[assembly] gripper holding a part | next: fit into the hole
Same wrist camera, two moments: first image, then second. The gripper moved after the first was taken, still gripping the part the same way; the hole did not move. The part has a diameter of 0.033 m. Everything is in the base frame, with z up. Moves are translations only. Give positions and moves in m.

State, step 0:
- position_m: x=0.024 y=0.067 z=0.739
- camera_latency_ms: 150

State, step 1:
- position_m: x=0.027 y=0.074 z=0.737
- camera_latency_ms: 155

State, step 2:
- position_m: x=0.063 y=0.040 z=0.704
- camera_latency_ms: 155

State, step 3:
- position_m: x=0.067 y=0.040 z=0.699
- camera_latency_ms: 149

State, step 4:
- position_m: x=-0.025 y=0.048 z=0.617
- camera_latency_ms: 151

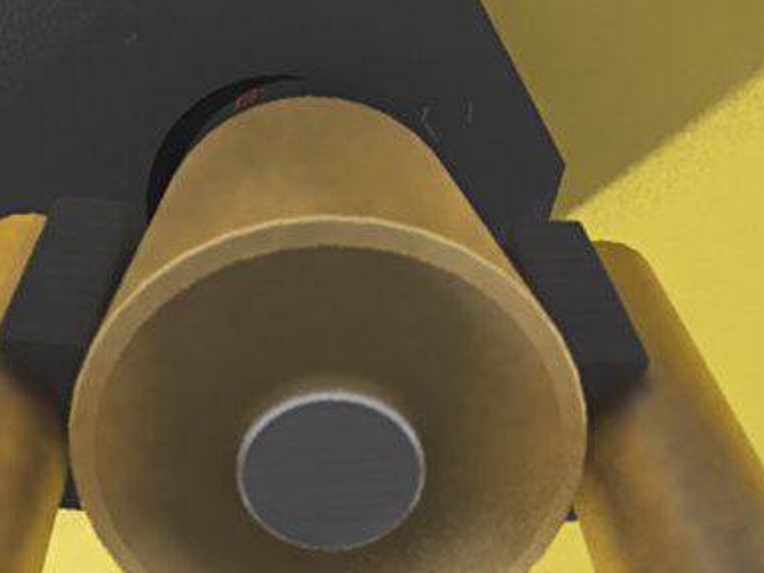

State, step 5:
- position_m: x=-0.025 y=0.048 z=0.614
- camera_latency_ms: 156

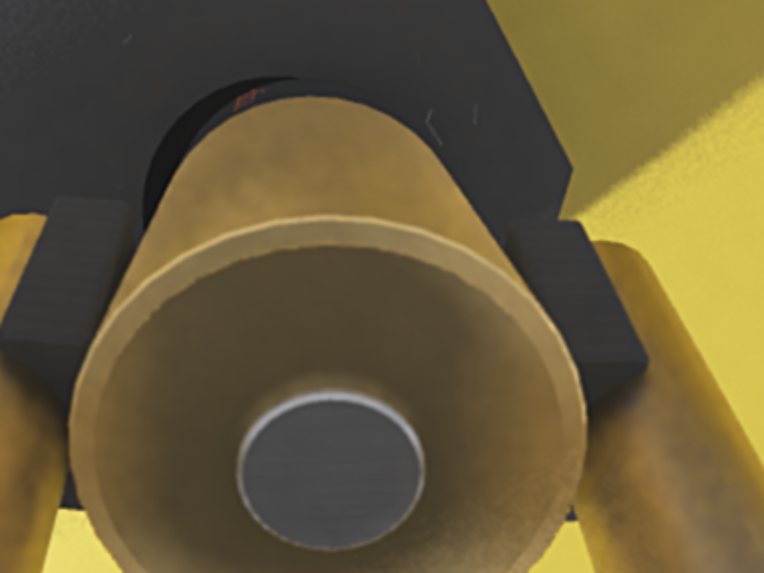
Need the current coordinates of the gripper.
x=-0.025 y=0.048 z=0.614

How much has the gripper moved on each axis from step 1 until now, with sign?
x=-0.052 y=-0.026 z=-0.123

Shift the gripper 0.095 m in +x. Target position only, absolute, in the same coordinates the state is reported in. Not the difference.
x=0.070 y=0.048 z=0.614
